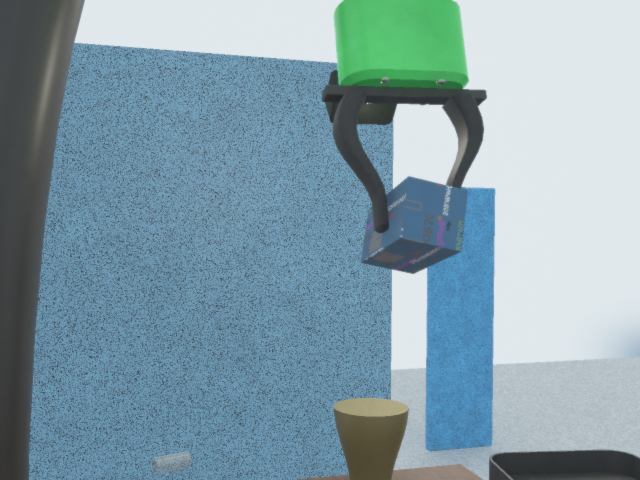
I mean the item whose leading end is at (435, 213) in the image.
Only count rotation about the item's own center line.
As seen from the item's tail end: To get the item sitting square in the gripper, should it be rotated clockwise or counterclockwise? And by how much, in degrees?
13 degrees clockwise

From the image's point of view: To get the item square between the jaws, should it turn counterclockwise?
yes

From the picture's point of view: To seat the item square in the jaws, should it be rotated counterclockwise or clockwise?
counterclockwise

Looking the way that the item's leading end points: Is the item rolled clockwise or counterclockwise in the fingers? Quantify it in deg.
13 degrees counterclockwise
